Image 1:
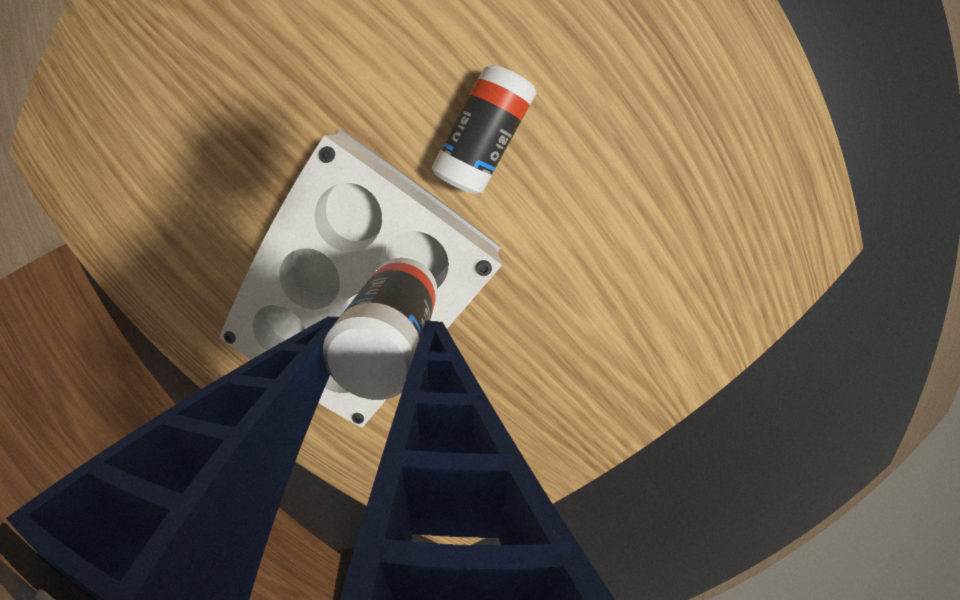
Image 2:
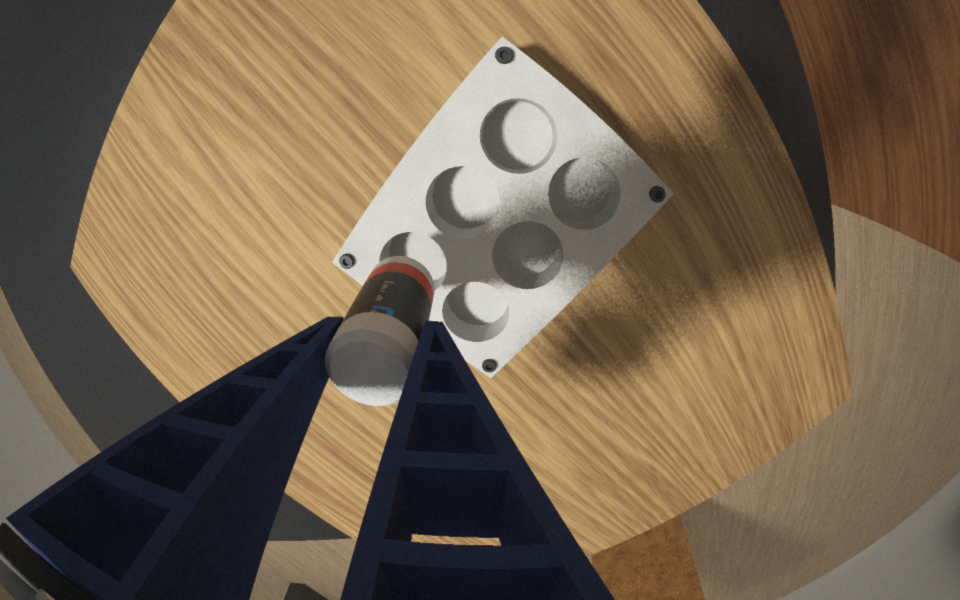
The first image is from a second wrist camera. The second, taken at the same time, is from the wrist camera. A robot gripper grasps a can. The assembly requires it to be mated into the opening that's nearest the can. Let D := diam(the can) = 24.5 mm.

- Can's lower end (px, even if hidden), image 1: [404, 288]
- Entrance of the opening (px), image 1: [414, 264]
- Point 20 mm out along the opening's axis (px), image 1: [409, 283]
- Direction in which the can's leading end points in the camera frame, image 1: [0.01, -0.39, 0.92]
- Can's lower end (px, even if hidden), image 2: [401, 285]
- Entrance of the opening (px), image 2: [412, 265]
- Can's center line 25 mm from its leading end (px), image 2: [388, 319]
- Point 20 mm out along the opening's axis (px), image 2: [400, 283]
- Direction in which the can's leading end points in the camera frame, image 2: [-0.01, -0.46, 0.89]
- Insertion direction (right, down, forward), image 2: [0.06, -0.42, 0.91]
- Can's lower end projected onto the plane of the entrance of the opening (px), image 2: [415, 263]
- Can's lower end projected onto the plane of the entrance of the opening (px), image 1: [410, 266]
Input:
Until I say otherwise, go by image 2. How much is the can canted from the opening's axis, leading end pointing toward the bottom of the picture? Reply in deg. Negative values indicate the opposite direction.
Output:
-2
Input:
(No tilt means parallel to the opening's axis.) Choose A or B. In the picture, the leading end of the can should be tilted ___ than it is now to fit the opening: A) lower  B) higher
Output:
A
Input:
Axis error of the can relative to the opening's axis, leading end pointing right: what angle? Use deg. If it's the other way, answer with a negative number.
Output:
-4
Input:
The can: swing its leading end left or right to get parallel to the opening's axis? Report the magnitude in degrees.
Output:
Right, 4 degrees
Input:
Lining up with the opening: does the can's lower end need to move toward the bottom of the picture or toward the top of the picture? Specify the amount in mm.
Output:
Down, 1 mm
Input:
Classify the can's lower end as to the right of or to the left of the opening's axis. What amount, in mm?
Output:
Right, 1 mm
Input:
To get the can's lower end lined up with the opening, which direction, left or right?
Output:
Left
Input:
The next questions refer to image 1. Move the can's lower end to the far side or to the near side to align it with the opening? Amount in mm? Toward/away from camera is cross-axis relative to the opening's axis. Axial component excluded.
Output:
Near side, 1 mm
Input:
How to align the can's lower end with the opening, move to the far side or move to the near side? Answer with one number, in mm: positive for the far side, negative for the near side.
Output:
-1
